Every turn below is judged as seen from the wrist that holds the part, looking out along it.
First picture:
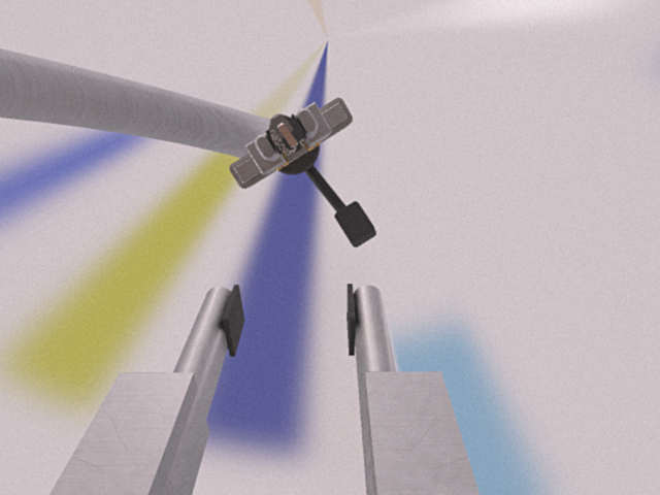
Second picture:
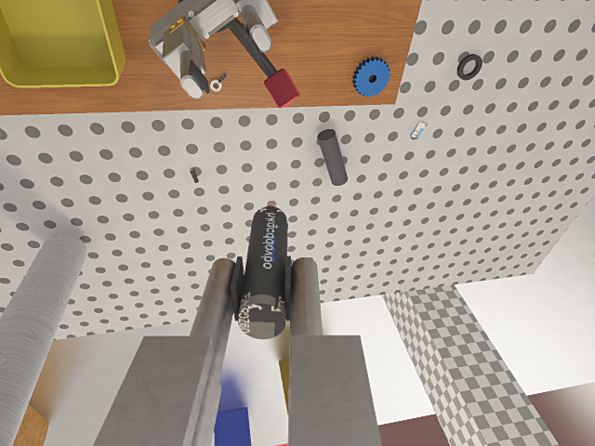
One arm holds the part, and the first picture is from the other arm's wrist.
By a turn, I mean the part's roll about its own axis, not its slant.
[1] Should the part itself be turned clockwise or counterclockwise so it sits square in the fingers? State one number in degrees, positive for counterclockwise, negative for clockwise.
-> 4
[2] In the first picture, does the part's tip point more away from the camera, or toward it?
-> Toward
